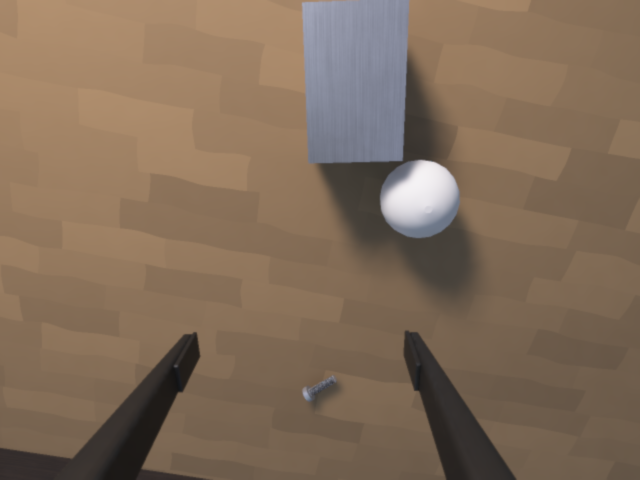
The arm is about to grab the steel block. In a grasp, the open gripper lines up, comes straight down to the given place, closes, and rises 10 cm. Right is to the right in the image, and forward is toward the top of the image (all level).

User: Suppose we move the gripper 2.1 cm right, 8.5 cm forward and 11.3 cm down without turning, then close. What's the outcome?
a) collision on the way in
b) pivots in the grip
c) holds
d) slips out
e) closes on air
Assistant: c

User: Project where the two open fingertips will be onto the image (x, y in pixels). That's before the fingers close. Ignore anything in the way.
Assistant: (285, 91) and (415, 88)
